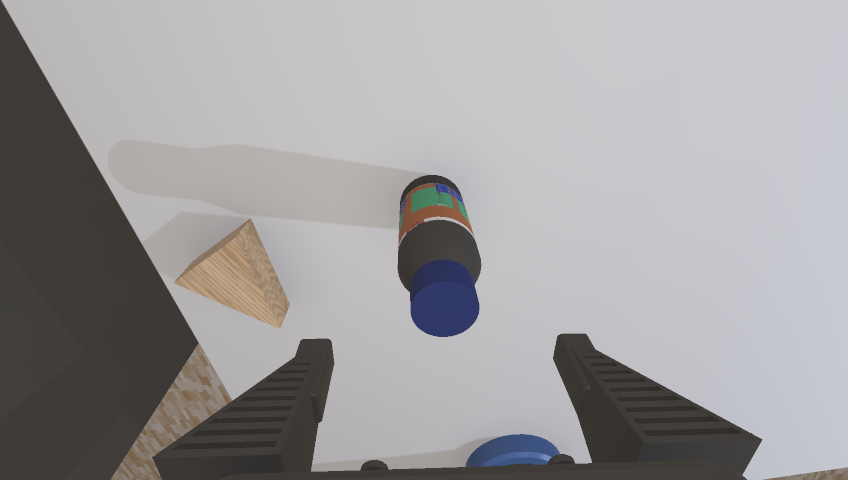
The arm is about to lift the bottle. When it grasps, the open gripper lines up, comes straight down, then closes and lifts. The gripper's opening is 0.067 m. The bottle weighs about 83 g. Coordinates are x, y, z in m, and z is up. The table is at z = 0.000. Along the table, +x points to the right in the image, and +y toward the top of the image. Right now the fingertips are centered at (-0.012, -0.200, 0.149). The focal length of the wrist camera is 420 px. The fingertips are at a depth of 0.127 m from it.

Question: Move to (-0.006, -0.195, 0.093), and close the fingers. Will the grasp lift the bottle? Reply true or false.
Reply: false

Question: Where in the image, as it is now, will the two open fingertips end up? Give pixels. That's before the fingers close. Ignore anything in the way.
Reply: (367, 247) and (528, 244)

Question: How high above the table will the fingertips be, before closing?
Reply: 0.093 m

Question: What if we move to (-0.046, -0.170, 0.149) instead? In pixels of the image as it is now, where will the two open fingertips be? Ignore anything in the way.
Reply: (190, 266) and (443, 262)

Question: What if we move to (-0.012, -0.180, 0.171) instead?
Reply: (309, 354) and (595, 348)
